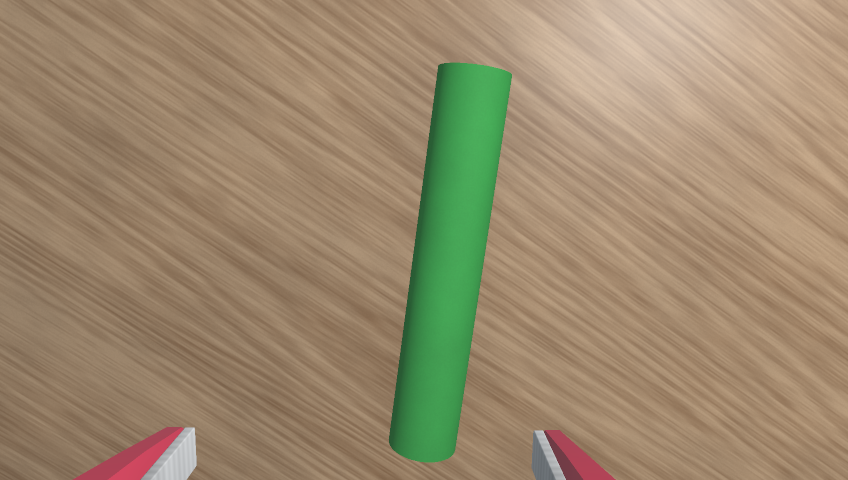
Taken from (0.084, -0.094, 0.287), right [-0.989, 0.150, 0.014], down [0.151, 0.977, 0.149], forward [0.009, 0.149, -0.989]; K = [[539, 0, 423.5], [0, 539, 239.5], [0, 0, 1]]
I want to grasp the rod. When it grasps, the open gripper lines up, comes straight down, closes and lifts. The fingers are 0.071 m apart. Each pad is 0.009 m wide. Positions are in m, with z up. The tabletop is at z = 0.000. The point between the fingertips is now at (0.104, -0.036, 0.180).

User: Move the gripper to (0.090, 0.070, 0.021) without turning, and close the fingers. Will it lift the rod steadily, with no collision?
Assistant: No
